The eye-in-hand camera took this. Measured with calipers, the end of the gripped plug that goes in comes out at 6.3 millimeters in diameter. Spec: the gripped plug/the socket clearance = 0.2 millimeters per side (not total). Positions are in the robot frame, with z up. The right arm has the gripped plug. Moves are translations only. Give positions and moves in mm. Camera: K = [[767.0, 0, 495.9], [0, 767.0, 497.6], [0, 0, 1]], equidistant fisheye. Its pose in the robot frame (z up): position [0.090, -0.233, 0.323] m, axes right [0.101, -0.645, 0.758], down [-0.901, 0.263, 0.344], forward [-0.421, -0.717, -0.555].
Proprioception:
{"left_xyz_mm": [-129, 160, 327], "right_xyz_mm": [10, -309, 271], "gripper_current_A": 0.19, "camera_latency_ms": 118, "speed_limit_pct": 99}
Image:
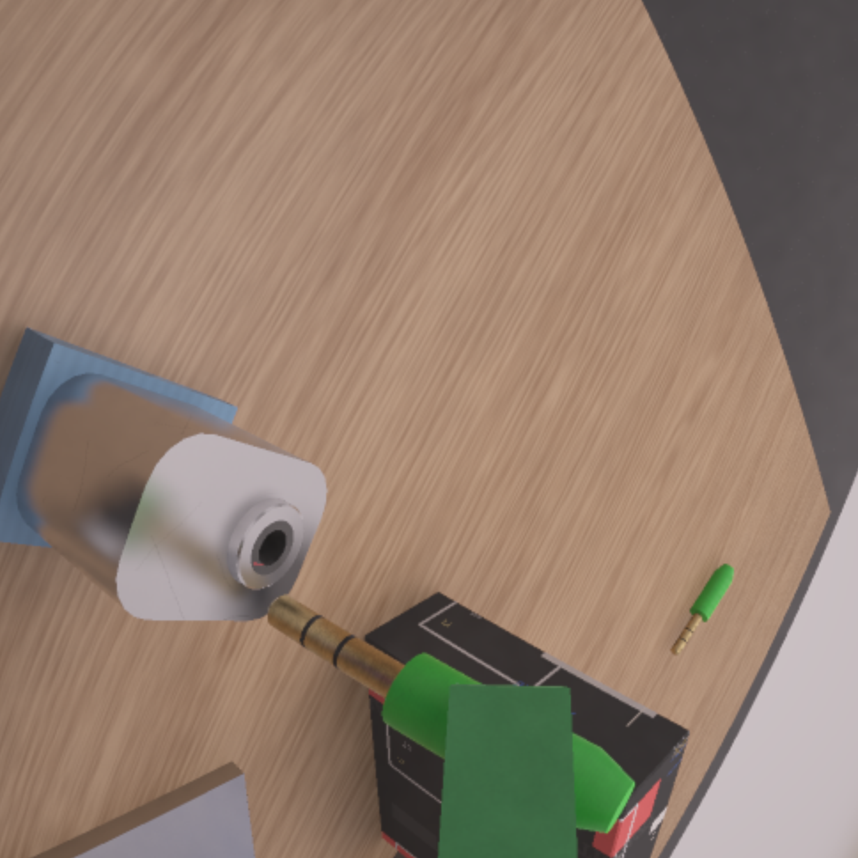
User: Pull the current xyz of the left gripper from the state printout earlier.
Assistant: [-129, 160, 327]
